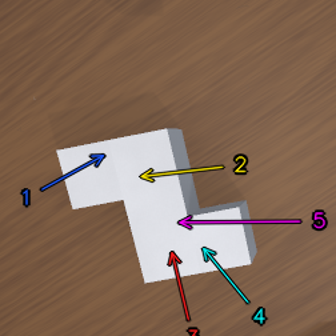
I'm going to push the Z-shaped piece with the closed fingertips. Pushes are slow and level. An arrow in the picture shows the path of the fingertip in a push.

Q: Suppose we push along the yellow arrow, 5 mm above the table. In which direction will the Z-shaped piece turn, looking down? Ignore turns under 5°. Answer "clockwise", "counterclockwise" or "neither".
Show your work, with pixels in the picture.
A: The push goes from (222, 167) to (141, 176).
In the picture, it goes mostly left.
The center of mass is at (163, 204). Projected to the push's height, it's at (168, 202).
The push's line passes above the center of mass.
Pushing left, above the center of mass, turns it counterclockwise.
Answer: counterclockwise
